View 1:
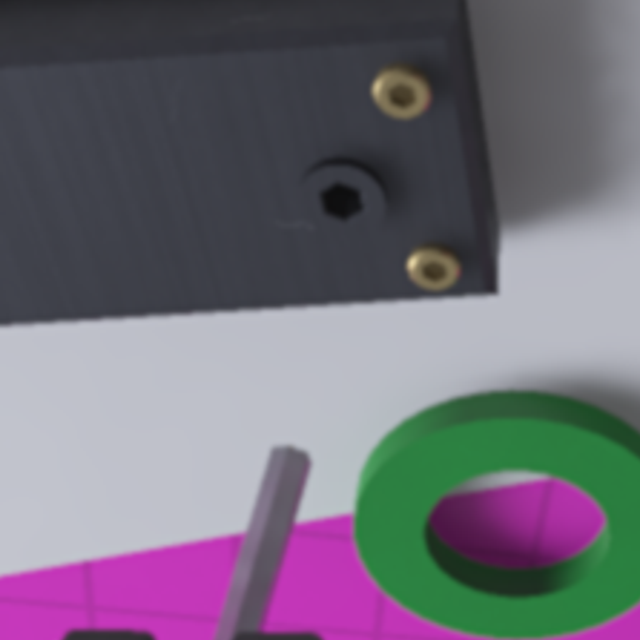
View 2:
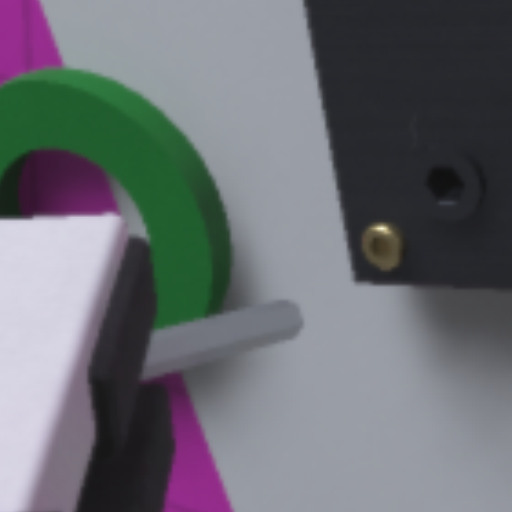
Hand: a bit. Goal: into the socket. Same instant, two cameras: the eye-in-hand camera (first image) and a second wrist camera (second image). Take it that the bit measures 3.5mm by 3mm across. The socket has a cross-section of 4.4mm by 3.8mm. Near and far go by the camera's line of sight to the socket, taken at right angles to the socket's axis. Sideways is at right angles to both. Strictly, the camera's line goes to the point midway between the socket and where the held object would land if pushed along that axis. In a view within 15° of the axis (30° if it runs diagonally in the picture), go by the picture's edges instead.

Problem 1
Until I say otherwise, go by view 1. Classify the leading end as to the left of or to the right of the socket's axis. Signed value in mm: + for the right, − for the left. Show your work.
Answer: Leading end at (292, 453), socket at (342, 202)
Gap along the axis ≈ 33.4 mm
Pushed straight in, it lands at (328, 198)
Its miss has a component of 14.1 px to the left
Scale that way ≈ 11.09 px/mm
Offset = 14.1 / 11.09 = 1.3 mm
Answer: -1.3
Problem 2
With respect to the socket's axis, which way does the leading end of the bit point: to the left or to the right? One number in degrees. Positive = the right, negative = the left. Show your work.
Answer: Leading end at (292, 453)
10 mm back along its center line: (259, 565)
If it were straight, that would be at (279, 546)
The difference has a component of 17.9 px to the left
At about 13.36 px/mm, that's 17.9 / 13.36 = 1.3 mm
Its rear end leans asin(1.3 / 10) = 7° that way, so its leading end points to the right
Answer: +7
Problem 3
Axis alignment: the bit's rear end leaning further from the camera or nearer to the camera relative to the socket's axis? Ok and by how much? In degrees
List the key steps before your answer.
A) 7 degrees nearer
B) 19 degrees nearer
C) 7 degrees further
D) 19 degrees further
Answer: Leading end at (292, 453)
10 mm back along its center line: (259, 565)
If it were straight, that would be at (279, 546)
The difference has a component of 28.9 px further from the camera
At about 8.64 px/mm, that's 28.9 / 8.64 = 3.3 mm
Its rear end leans asin(3.3 / 10) = 19° that way, so its leading end points nearer to the camera
Answer: D
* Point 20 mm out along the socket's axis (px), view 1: (323, 345)
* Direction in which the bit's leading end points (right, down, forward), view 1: [0.18, -0.91, 0.37]
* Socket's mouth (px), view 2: (444, 185)
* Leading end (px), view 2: (291, 317)
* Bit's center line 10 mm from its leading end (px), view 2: (201, 341)
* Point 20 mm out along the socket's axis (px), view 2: (358, 265)
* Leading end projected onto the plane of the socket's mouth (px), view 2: (447, 174)
